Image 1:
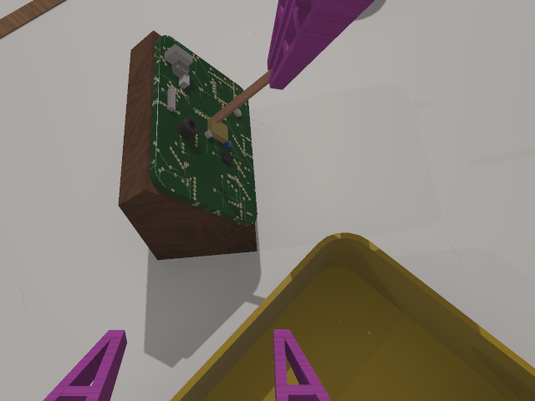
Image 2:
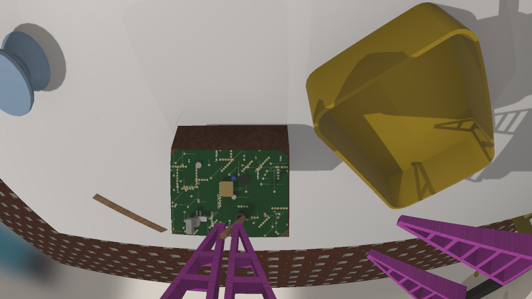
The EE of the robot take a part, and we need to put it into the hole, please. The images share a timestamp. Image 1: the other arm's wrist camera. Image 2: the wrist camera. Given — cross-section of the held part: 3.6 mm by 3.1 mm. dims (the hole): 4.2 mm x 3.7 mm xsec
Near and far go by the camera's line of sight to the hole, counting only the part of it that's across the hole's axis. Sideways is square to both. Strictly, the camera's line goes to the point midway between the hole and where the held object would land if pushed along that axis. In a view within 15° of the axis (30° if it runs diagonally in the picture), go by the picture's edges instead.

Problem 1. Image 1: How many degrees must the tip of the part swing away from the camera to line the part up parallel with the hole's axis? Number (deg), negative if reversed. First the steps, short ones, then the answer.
Tip at (215, 119)
20 mm back along its center line: (253, 89)
If it were straight, that would be at (254, 95)
The difference has a component of 2.5 px further from the camera
At about 1.27 px/mm, that's 2.5 / 1.27 = 2.0 mm
Its rear end leans asin(2.0 / 20) = 6° that way, so its tip points nearer to the camera
=> 6

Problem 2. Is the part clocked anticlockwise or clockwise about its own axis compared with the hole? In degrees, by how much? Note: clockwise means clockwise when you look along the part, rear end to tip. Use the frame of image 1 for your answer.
Unclear from this view: somewhere between 2 degrees anticlockwise and 43 degrees anticlockwise. A closer look or another angle would help.

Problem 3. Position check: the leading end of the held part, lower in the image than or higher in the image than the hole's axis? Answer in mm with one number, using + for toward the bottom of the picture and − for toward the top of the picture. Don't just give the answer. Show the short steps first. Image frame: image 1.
Tip at (215, 119), hole at (192, 125)
Gap along the axis ≈ 11.0 mm
Pushed straight in, it lands at (196, 132)
Its miss has a component of 7.9 px toward the bottom of the picture
Scale that way ≈ 2.55 px/mm
Offset = 7.9 / 2.55 = 3.1 mm
=> 3.1

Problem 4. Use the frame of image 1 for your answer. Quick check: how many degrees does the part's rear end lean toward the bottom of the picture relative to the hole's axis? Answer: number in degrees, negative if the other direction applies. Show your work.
Tip at (215, 119)
20 mm back along its center line: (253, 89)
If it were straight, that would be at (254, 95)
The difference has a component of 5.4 px toward the top of the picture
At about 2.79 px/mm, that's 5.4 / 2.79 = 1.9 mm
Its rear end leans asin(1.9 / 20) = 5° that way, so its tip points toward the bottom of the picture
=> -5
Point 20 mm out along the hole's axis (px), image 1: (228, 101)
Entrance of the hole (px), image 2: (240, 218)
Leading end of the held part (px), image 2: (243, 218)
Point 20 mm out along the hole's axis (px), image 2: (237, 224)
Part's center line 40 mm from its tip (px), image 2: (224, 234)
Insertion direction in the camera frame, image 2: [-0.02, 0.07, 1.00]
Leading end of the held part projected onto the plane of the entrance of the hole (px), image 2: (244, 215)

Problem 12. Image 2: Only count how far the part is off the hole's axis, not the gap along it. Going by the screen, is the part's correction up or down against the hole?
The correction is down on the screen.

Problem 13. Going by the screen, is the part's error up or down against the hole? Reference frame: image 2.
The error is up on the screen.
